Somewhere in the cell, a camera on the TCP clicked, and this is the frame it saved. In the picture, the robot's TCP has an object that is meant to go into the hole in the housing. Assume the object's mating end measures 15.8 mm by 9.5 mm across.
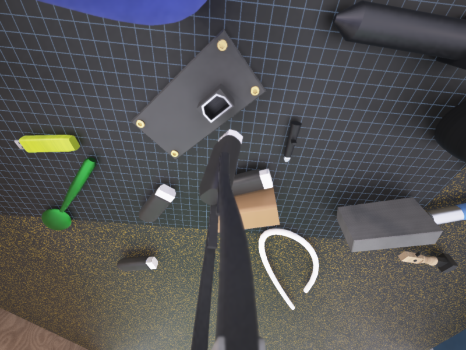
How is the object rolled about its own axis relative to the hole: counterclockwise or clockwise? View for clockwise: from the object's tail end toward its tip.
Counterclockwise
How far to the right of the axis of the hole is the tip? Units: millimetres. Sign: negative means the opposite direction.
11.9
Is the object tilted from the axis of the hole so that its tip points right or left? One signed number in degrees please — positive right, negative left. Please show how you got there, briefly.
Tip at [229, 138]
30 mm back along its center line: [220, 169]
If it were straight, that would be at [227, 166]
The difference has a component of 6.4 px left
At about 1.81 px/mm, that's 6.4 / 1.81 = 3.5 mm
Its tail end leans asin(3.5 / 30) = 7° that way, so its tip points right
Final answer: 7
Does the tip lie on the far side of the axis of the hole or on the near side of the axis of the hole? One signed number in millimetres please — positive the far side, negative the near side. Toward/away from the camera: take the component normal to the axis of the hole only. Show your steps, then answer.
Tip at [229, 138], hole at [215, 107]
Gap along the axis ≈ 7.7 mm
Pushed straight in, it lands at [229, 133]
Its miss has a component of 22.9 px to the far side
Scale that way ≈ 1.42 px/mm
Offset = 22.9 / 1.42 = 16.1 mm
Final answer: 16.1
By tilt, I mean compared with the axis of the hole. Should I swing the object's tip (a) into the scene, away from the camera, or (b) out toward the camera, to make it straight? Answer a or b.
a
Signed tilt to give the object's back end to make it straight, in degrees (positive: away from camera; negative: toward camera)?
-7°
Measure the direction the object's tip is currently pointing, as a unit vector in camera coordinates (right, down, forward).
[0.16, -0.70, 0.70]
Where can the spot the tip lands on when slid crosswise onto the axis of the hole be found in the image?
[214, 112]
